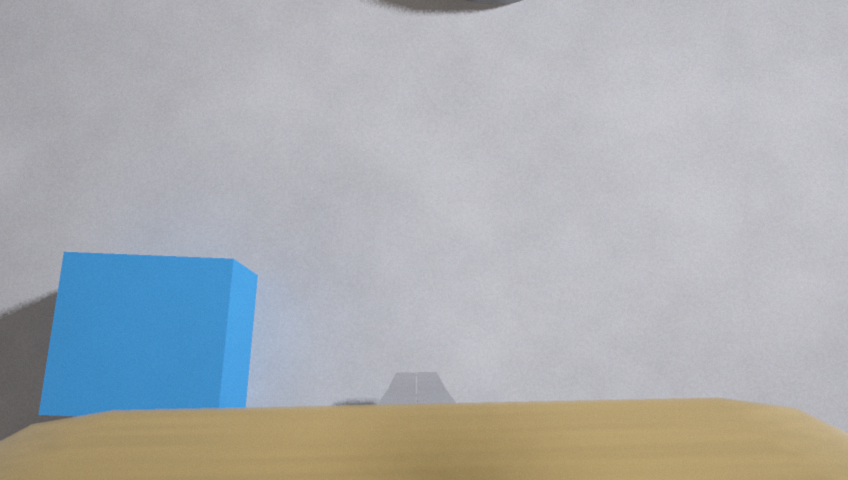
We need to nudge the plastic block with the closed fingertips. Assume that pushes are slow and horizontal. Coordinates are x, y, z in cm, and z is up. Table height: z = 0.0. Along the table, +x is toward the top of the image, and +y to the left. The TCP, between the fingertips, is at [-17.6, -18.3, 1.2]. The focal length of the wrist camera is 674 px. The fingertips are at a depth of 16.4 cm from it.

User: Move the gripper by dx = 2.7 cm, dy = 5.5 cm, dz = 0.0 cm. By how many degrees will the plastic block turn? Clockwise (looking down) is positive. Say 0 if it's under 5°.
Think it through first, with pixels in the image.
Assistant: The push goes from [416, 379] to [196, 269].
In the image, it goes mostly left.
The center of mass is at [158, 338].
The push's line passes above the center of mass.
Pushing left, above the center of mass, turns it counterclockwise.
Answer: -29
